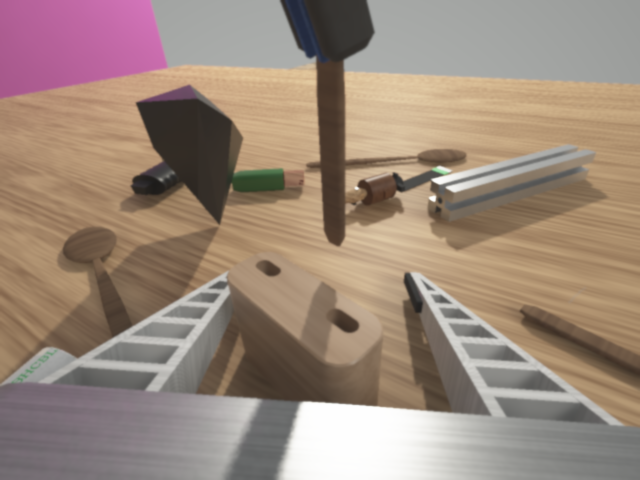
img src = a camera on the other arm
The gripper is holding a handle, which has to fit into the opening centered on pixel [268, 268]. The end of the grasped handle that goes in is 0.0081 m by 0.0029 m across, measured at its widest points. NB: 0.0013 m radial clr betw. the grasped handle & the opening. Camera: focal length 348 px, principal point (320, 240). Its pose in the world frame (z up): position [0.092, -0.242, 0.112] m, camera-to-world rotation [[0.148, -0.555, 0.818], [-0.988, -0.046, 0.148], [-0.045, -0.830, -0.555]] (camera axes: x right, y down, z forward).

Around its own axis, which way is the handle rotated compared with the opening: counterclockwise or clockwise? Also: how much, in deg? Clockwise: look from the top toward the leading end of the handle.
Counterclockwise, 5 deg
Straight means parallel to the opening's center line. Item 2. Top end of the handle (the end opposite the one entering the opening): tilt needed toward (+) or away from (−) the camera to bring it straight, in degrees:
-8°
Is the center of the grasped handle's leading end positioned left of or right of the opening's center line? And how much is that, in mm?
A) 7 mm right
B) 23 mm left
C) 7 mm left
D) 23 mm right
D
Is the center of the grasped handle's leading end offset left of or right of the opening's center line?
Right
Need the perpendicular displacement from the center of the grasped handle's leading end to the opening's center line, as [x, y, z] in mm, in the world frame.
[-6.5, 22.0, 0.0]
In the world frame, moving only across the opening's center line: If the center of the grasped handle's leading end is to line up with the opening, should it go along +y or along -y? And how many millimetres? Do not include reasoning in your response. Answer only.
+y, 22 mm
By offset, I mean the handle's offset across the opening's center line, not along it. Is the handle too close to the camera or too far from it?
Too far
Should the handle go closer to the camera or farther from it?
Closer
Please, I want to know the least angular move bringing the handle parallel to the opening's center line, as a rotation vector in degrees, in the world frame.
[-1, 8, 0]
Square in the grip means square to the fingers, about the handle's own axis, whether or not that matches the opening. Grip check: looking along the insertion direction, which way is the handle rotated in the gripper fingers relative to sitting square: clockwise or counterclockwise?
Counterclockwise
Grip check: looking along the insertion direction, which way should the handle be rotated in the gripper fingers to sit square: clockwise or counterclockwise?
Clockwise
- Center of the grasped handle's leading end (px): (334, 242)
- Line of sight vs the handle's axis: 48 deg
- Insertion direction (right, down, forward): [0.04, 0.83, 0.56]
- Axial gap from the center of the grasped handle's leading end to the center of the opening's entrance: 7 mm
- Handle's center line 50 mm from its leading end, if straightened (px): (330, 79)
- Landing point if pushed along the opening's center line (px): (335, 260)
